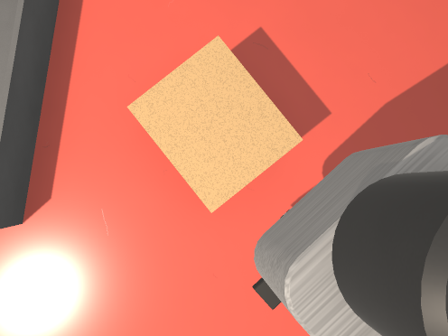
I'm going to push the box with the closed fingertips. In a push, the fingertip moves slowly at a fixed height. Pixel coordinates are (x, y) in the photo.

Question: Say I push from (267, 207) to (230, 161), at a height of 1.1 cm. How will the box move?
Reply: It slides along with almost no turn.
